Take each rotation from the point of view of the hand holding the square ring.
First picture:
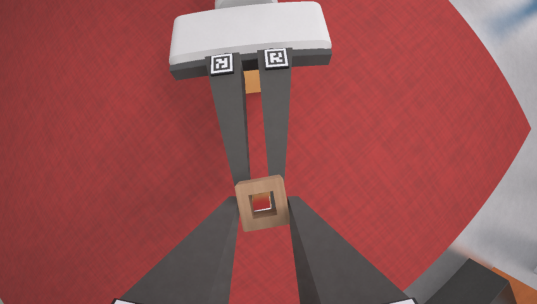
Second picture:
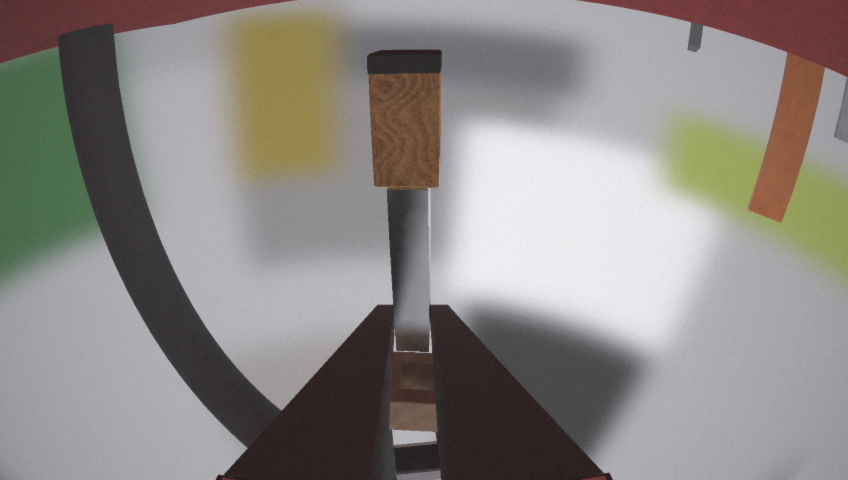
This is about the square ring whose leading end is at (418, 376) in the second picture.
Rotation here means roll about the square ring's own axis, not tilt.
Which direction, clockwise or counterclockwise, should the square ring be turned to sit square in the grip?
clockwise
